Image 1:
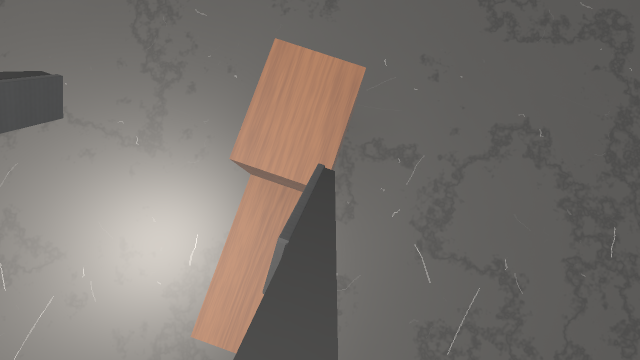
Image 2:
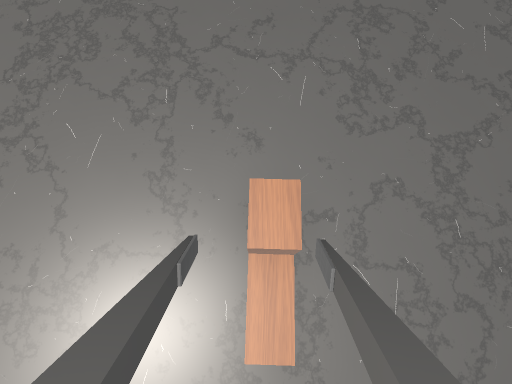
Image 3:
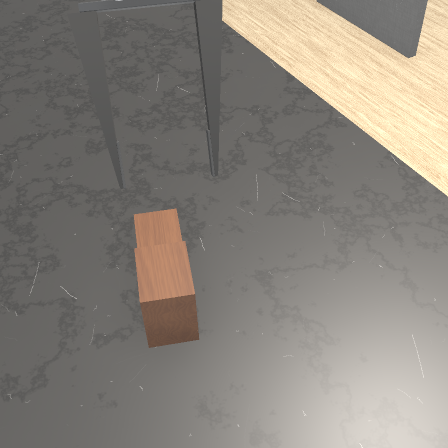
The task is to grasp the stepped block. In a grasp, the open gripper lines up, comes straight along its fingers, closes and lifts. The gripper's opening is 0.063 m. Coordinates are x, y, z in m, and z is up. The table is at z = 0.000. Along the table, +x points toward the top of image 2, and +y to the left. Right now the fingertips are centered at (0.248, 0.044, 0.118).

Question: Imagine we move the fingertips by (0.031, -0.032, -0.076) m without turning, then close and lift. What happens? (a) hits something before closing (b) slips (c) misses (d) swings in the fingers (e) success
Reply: a
